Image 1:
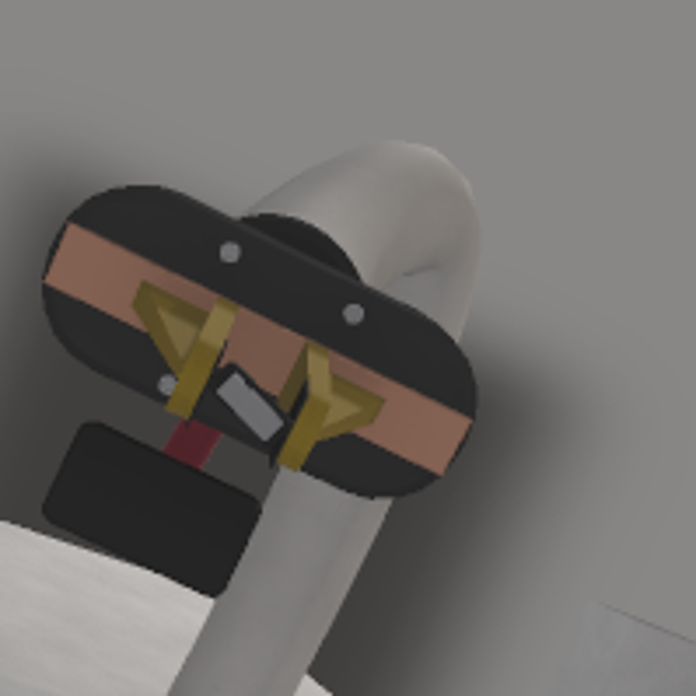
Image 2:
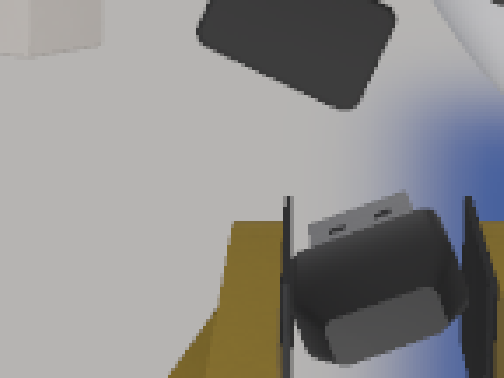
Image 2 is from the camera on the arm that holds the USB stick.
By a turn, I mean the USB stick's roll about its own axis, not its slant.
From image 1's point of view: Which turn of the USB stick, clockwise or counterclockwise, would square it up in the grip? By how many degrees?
20° counterclockwise
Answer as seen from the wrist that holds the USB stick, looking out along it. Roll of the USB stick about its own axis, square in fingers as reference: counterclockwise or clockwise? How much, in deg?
20° counterclockwise
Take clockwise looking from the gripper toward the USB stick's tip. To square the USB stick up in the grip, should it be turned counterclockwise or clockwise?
Clockwise
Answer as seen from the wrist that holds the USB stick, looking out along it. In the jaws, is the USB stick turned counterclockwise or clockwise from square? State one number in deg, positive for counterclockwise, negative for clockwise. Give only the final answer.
20
